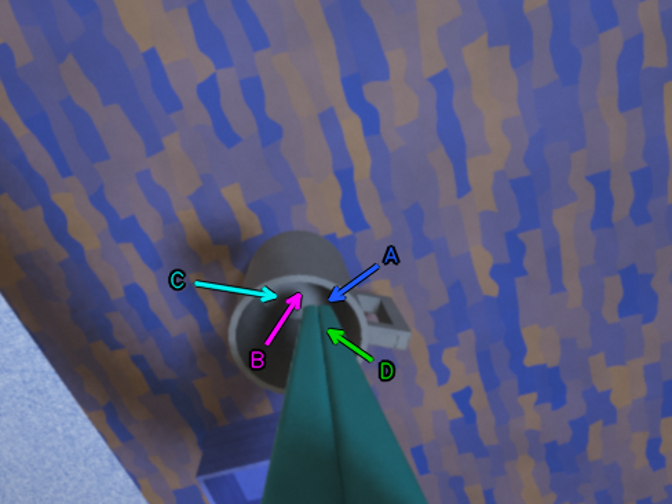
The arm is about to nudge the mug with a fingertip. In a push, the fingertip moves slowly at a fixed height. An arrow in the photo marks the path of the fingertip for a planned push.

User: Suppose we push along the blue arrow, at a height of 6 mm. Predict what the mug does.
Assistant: It slides, and turns clockwise by about 30° (seen from above).
